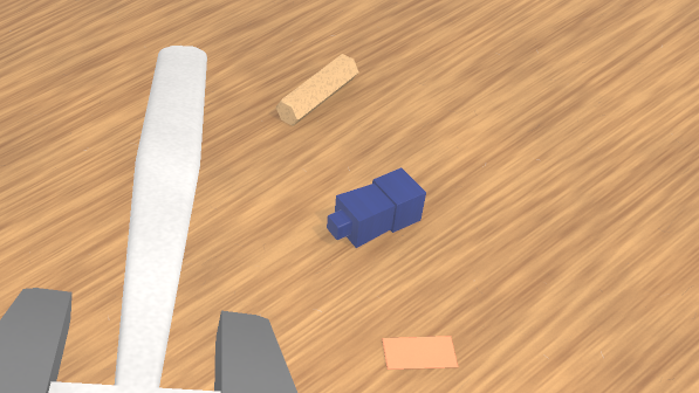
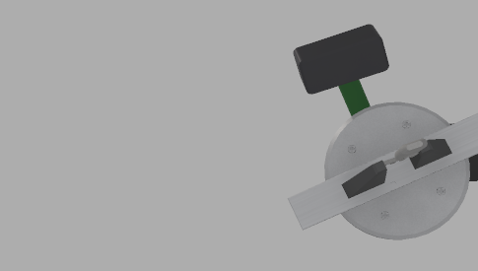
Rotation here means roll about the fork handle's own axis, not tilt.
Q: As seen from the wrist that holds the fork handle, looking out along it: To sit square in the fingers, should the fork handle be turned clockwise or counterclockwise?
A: Clockwise

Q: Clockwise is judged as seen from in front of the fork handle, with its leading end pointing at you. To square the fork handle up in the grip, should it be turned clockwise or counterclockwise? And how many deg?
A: 5° counterclockwise

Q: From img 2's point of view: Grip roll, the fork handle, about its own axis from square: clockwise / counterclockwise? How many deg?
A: 5° clockwise

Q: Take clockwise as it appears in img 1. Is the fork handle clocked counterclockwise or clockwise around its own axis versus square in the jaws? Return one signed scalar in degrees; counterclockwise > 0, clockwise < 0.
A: +5
